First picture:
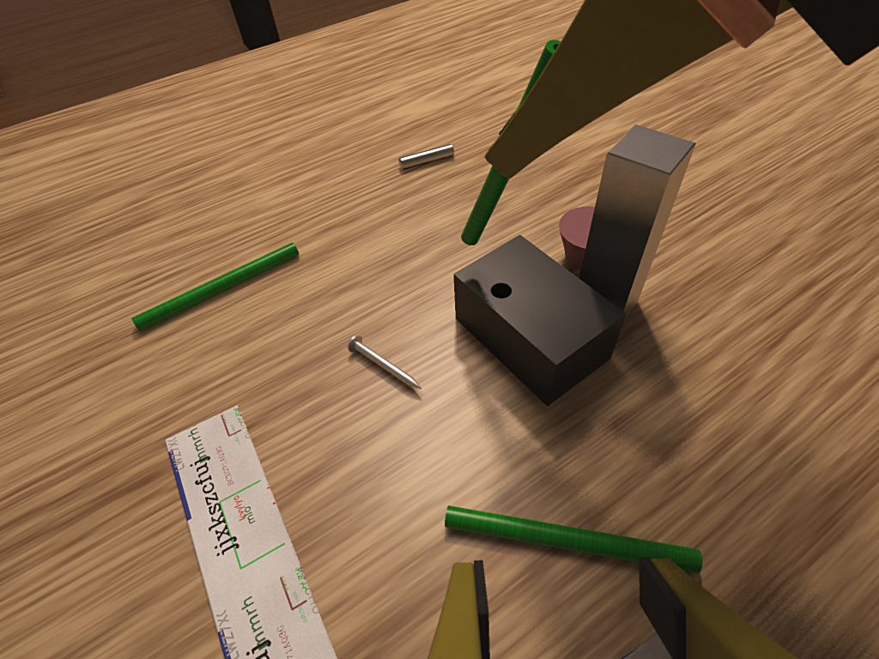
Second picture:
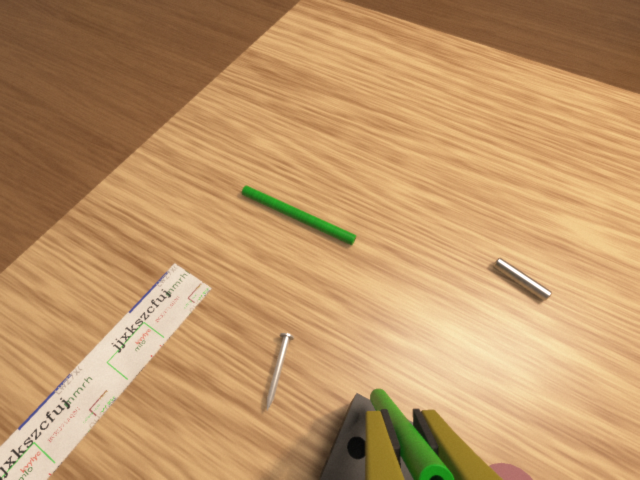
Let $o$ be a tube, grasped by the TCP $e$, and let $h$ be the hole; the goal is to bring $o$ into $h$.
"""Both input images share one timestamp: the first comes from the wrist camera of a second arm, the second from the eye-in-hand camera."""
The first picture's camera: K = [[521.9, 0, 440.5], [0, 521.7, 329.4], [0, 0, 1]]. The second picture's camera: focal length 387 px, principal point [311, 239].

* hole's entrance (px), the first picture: [501, 290]
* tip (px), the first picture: [469, 238]
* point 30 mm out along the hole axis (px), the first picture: [503, 244]
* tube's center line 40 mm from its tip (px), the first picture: [497, 179]
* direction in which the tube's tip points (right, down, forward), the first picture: [-0.24, 0.45, 0.86]
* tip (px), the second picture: [378, 397]
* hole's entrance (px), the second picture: [357, 447]
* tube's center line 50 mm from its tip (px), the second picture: [398, 426]
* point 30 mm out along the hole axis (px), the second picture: [364, 444]
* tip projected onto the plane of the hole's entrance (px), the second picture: [373, 403]
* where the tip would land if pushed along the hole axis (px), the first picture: [470, 265]
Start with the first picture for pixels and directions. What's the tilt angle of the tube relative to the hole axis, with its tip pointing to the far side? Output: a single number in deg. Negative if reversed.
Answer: +10
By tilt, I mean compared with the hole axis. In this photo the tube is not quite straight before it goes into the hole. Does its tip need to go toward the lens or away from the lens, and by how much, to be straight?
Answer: Toward the lens, 10°
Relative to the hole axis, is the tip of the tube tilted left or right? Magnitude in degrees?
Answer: left, 17°
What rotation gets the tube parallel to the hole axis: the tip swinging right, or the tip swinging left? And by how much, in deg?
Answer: right, 17°
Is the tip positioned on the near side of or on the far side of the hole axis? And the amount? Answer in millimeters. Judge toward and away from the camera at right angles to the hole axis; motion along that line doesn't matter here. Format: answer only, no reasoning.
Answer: far side, 16.9 mm
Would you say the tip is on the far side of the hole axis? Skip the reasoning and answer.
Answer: yes
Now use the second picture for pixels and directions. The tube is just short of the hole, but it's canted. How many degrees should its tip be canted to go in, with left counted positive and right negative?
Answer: +2°
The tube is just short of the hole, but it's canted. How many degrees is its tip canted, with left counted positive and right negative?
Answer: -2°
